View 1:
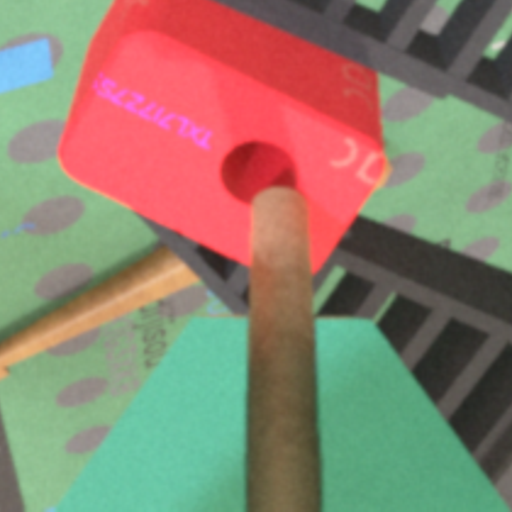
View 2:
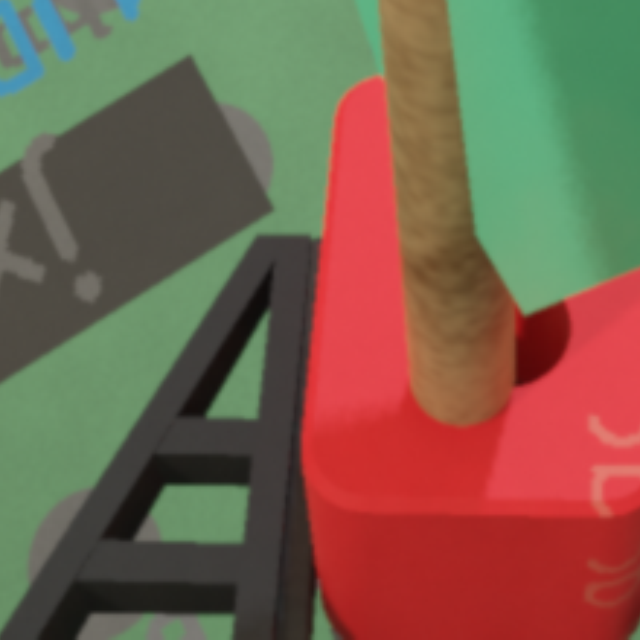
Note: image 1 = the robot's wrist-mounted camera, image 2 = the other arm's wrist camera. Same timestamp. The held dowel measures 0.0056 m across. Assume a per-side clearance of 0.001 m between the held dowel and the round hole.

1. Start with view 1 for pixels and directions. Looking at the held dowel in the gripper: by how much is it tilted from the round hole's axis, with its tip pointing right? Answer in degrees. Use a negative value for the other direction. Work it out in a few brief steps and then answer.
Tip at (279, 210)
20 mm back along its center line: (282, 395)
If it were straight, that would be at (272, 388)
The difference has a component of 10.1 px right
At about 12.43 px/mm, that's 10.1 / 12.43 = 0.8 mm
Its back end leans asin(0.8 / 20) = 2° that way, so its tip points left
Answer: -2
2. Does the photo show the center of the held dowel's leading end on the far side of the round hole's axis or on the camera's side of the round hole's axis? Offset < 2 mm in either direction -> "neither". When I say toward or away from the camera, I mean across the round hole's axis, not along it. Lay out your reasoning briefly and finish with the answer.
View 1: tip at (279, 210), round hole at (258, 174)
View 2: tip at (462, 375), round hole at (502, 324)
Let g be the gap along the axis, d the offset away from view 1's camera, and s the offset to the right in view 1
s ≈ 2.2 mm
In view 1 it looks 3.0 mm out along the axis: 0.64 g + 0.77 d - 0.01 s = 3.0
In view 2 it looks -2.6 mm out along the axis: 0.53 g - 0.38 d - 0.76 s = -2.6
Solving: g = 0.7 mm, d = 3.4 mm
Answer: Far side
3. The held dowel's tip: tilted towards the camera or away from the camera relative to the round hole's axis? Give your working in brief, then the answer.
If it were straight, the held dowel would be seen about 41° from end-on
It's seen about 43° from end-on
Its back end leans 43 - 41 = 2° away from the camera, so its tip points towards the camera
Answer: Towards
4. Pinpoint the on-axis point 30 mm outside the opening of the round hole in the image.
(240, 456)
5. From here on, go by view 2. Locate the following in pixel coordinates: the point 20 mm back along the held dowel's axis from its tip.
(453, 158)
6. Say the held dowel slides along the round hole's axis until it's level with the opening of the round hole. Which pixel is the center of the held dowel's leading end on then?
(462, 381)
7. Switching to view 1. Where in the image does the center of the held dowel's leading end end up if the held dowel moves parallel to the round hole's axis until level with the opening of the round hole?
(280, 205)
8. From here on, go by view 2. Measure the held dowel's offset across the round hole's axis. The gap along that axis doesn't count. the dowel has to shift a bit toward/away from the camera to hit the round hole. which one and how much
away, 3.4 mm
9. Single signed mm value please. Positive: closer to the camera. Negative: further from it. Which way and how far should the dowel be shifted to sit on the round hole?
-3.4
